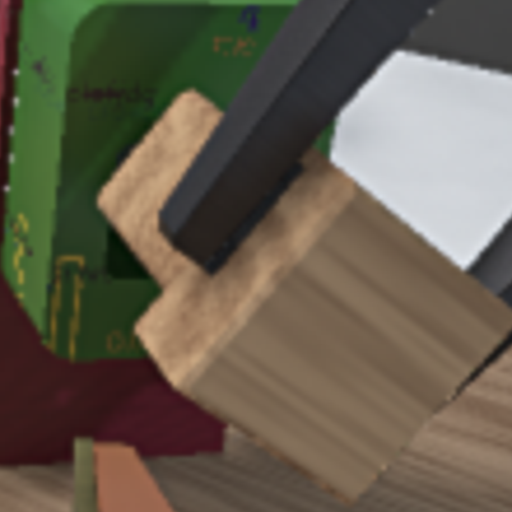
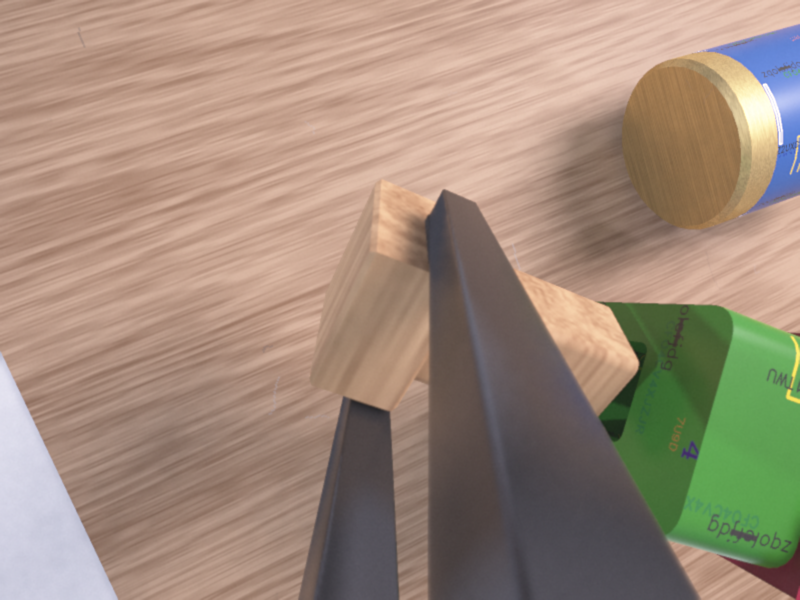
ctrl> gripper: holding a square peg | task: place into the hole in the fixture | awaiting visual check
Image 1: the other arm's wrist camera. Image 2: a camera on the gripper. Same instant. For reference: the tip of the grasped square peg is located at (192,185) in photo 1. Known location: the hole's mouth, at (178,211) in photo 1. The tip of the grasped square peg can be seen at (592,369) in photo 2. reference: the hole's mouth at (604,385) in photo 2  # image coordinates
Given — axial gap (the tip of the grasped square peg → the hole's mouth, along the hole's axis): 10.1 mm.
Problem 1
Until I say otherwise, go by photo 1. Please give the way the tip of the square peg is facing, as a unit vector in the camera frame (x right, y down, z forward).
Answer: [-0.23, -0.44, 0.87]
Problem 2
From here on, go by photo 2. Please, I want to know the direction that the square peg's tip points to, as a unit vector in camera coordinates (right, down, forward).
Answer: [0.91, 0.34, 0.23]
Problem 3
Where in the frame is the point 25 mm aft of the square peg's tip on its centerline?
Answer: (502,335)
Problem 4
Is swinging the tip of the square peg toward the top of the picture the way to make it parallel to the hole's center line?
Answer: Yes
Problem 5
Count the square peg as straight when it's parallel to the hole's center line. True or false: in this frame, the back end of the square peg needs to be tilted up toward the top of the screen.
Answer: False
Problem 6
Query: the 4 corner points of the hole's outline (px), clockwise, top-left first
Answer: (591,335), (649,343), (619,444), (565,421)
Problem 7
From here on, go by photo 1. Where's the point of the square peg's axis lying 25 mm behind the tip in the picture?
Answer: (246,242)
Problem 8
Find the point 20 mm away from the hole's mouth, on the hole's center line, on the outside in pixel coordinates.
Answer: (221,255)
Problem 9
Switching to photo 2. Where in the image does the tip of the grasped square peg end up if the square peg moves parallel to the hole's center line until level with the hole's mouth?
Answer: (626,381)
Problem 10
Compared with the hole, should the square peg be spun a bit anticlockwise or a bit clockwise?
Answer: anticlockwise
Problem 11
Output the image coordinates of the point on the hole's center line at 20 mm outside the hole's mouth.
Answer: (537,362)
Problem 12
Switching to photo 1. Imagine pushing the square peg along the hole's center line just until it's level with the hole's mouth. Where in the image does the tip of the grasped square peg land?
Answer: (171,165)
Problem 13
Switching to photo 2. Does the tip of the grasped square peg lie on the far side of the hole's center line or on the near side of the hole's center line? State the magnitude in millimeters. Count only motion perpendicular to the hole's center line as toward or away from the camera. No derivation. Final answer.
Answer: 8.4 mm to the near side
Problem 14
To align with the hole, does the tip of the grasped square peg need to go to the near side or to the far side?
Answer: Far side
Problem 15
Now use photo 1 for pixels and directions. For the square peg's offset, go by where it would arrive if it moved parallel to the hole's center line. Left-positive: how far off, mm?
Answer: 1.7 mm
